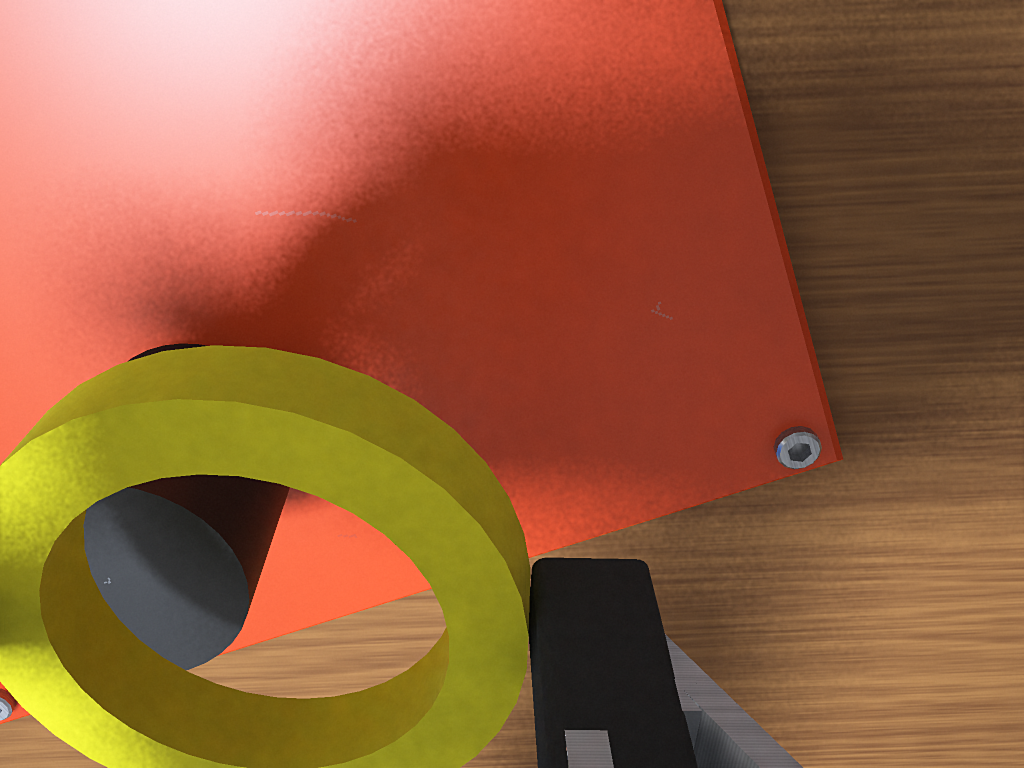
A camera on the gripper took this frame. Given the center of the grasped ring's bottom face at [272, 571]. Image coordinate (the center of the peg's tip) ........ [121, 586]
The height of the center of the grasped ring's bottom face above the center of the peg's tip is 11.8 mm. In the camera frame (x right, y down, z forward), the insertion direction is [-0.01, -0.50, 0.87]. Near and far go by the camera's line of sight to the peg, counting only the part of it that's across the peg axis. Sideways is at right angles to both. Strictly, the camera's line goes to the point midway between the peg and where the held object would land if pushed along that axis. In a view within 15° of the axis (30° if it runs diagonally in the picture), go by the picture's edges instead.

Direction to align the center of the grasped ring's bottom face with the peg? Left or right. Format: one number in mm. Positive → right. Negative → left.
-11.9

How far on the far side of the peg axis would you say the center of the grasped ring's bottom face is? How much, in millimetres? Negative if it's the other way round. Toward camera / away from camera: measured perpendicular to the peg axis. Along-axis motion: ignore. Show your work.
Leading end at [272, 571], peg at [121, 586]
Gap along the axis ≈ 11.8 mm
Pushed straight on, it lands at [298, 488]
Its miss has a component of 152.0 px towards the camera
Scale that way ≈ 7.73 px/mm
Offset = 152.0 / 7.73 = 19.7 mm
Answer: -19.7

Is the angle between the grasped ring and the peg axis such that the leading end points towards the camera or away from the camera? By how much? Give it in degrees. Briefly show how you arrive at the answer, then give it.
Leading end at [272, 571]
10 mm back along its center line: [237, 662]
If it were straight, that would be at [243, 660]
The difference has a component of 3.6 px away from the camera
At about 9.54 px/mm, that's 3.6 / 9.54 = 0.4 mm
Its back end leans asin(0.4 / 10) = 2° that way, so its leading end points towards the camera
Answer: Towards, 2 degrees
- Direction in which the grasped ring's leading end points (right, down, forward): [0.04, -0.51, 0.86]
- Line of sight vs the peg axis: 46 degrees
